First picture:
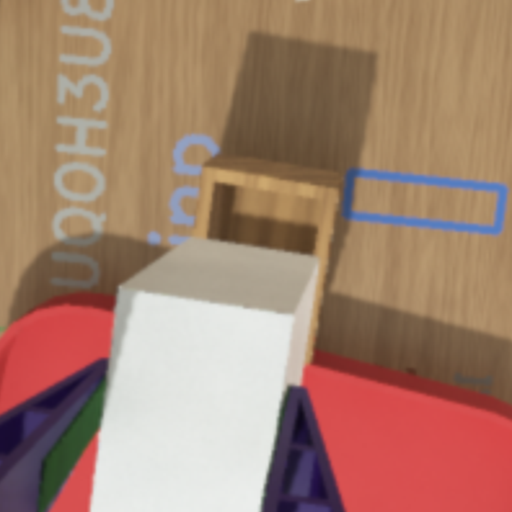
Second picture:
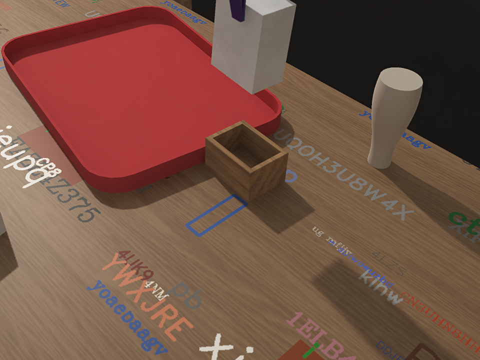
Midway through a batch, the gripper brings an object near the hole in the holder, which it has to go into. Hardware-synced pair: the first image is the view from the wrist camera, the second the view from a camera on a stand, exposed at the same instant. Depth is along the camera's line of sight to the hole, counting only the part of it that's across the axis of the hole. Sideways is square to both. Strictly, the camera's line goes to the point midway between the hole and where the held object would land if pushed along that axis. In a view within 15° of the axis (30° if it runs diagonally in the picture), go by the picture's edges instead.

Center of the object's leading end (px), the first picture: (242, 341)
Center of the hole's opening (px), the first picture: (257, 267)
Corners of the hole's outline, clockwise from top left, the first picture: (214, 181), (322, 199), (298, 349), (193, 333)
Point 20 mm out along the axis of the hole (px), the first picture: (248, 285)
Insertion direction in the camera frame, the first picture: [-0.01, -0.21, 0.98]
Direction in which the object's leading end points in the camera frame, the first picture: [0.00, -0.15, 0.99]
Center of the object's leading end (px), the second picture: (246, 72)
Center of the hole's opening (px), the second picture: (246, 145)
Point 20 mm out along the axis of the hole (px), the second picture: (247, 123)
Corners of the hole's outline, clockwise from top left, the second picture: (212, 138), (242, 123), (281, 152), (250, 168)
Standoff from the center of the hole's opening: 64.7 mm
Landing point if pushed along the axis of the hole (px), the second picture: (242, 147)
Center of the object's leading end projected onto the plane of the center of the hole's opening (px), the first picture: (273, 269)

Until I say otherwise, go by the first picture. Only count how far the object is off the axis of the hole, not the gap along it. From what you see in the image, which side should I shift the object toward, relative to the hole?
The left

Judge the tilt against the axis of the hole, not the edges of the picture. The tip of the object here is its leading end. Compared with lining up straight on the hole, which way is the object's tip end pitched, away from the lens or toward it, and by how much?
Away from the lens, 2.9°

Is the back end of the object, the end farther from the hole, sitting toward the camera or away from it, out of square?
Toward the camera

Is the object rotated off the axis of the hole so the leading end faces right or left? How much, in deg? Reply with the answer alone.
2.4 degrees right

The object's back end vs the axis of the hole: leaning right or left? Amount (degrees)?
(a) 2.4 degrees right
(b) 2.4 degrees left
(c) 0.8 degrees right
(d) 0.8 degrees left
b

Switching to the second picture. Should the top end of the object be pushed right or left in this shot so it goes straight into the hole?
Left.

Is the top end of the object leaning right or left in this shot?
Right.
